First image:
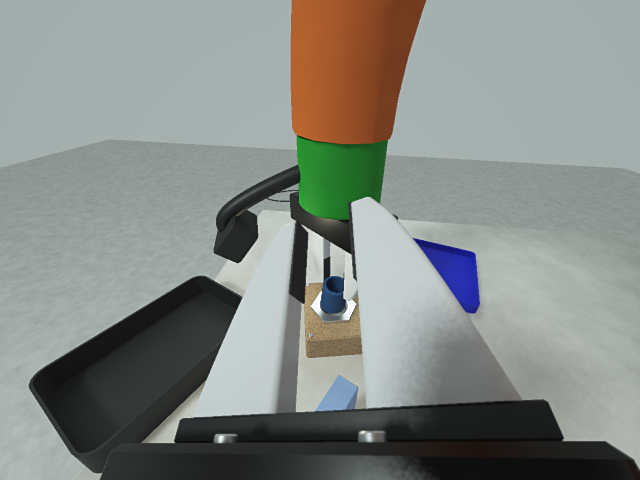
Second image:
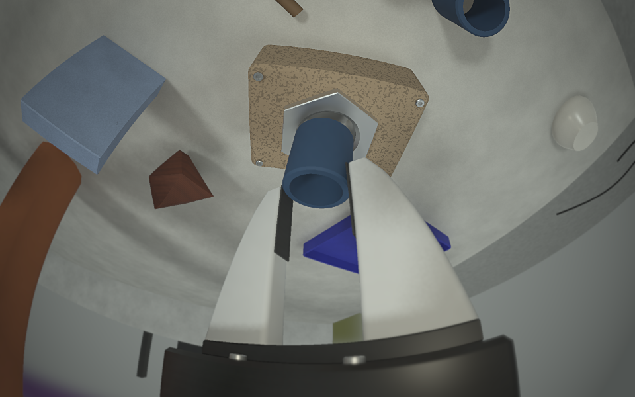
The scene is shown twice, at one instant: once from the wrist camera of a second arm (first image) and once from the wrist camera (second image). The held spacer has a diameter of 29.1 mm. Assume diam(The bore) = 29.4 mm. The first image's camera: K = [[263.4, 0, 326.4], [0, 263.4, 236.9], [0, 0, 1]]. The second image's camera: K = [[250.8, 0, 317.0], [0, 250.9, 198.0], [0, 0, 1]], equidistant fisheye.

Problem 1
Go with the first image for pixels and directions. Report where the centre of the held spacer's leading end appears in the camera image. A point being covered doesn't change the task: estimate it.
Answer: [332, 303]

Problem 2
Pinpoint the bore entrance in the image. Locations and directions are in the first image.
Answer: [333, 304]

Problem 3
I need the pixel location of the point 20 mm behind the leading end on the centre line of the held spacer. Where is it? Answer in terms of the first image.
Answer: [335, 291]

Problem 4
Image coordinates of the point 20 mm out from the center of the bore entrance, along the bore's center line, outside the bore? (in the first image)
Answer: [334, 292]

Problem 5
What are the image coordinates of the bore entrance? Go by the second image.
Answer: [327, 137]

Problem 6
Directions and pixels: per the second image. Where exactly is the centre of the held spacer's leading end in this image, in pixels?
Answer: [323, 141]

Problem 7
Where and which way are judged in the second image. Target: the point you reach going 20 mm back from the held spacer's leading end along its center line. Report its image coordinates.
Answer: [319, 171]

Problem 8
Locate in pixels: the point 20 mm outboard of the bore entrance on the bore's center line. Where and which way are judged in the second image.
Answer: [327, 165]

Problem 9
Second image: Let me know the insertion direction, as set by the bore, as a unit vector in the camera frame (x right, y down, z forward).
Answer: [0.02, -0.79, 0.61]

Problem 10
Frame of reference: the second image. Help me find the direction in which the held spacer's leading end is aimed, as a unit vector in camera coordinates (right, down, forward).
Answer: [0.13, -0.82, 0.55]

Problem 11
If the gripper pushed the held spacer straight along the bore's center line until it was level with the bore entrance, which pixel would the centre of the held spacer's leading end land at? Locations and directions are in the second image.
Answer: [324, 134]

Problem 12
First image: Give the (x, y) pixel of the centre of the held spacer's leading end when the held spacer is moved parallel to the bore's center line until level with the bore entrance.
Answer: [332, 306]

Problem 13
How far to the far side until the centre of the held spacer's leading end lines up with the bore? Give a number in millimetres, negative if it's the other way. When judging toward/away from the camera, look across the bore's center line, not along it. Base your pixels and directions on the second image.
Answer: +2.3

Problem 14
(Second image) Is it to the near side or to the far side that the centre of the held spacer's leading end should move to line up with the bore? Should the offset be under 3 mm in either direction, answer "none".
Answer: none

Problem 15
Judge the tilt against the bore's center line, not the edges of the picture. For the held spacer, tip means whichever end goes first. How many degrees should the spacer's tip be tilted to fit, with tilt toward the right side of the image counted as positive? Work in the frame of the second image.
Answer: -6°

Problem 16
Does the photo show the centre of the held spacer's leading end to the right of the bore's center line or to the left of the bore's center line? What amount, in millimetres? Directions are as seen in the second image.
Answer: 1.8 mm left
